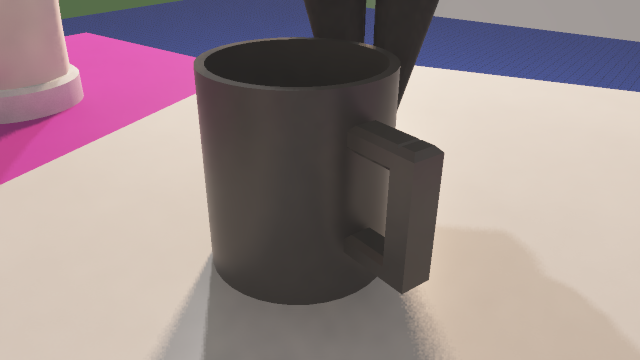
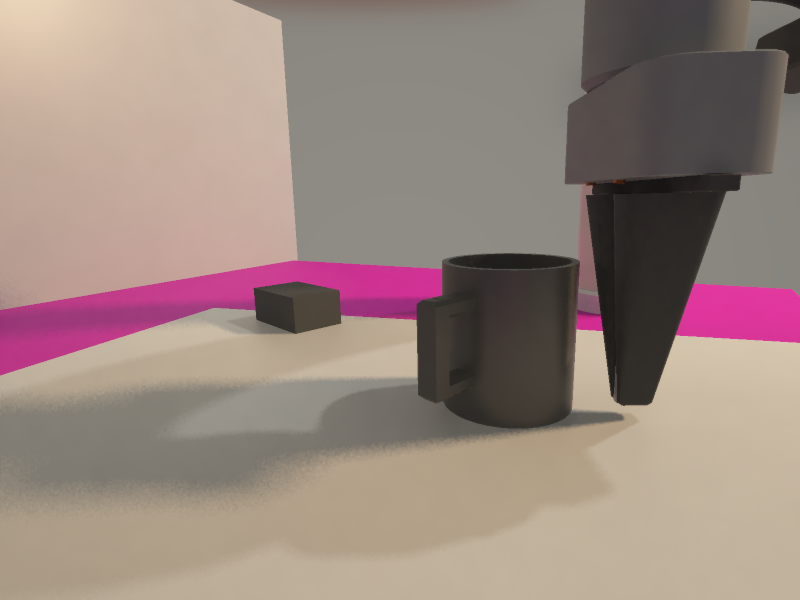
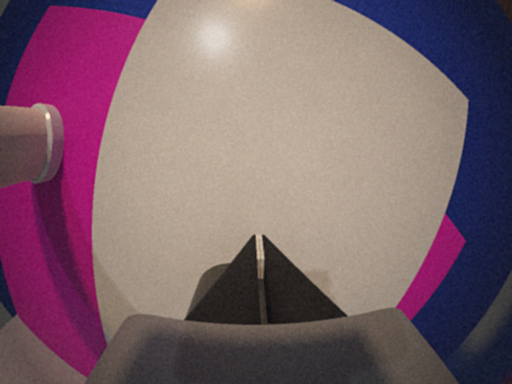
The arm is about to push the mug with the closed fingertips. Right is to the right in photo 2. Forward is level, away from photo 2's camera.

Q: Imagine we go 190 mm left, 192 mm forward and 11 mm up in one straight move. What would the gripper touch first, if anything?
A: The mug
